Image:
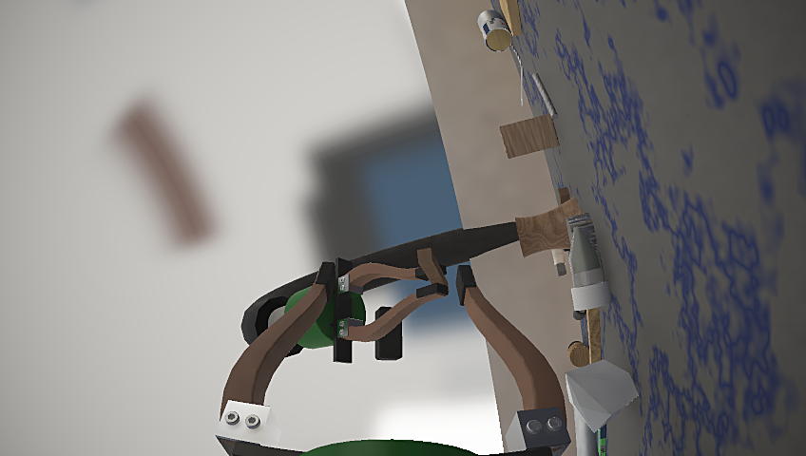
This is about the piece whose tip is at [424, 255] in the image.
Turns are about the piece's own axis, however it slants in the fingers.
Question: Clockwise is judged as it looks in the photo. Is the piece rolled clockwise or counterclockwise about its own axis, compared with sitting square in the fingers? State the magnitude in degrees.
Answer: counterclockwise, 2 degrees
